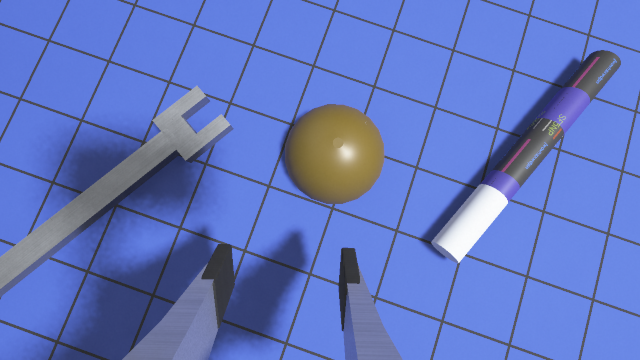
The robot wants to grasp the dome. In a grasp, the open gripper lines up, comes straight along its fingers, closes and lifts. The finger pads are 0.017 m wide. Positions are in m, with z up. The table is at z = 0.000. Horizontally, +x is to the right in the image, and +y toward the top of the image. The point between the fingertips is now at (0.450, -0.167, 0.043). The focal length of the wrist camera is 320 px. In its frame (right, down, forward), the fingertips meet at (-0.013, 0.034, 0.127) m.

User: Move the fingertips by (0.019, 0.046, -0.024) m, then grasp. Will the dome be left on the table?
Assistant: Yes

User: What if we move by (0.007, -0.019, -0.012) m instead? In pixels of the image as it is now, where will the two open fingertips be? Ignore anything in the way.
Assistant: (255, 306) and (353, 308)

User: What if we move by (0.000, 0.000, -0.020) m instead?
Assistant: (244, 259) and (336, 261)
